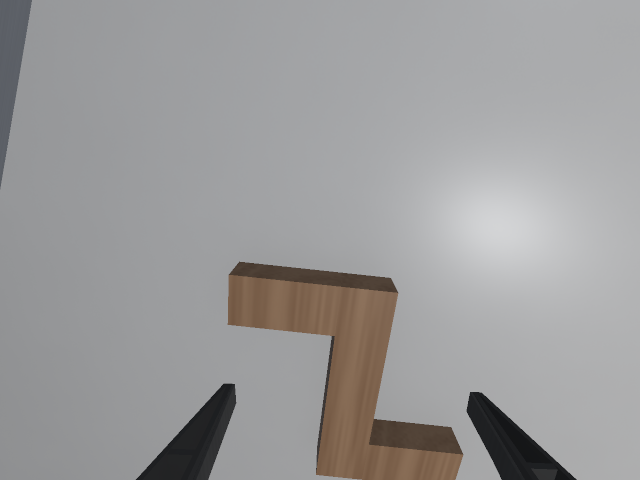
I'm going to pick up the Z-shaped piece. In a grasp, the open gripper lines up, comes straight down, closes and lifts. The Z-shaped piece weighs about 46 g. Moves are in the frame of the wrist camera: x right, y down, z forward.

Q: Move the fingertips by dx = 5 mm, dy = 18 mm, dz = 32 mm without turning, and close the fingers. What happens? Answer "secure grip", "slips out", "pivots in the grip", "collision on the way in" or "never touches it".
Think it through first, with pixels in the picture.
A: Open fingertips: (266, 396) and (444, 402)
Their height above the table: 18 mm
Way in: clear.
Between the pads: nothing. They close 3 mm short of it.
Answer: never touches it

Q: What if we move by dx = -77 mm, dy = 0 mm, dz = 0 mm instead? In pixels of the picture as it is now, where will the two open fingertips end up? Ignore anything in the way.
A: (18, 393) and (247, 401)

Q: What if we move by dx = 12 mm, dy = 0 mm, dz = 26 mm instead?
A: (280, 363) and (466, 369)

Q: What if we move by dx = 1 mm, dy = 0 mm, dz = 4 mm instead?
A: (240, 387) and (463, 395)
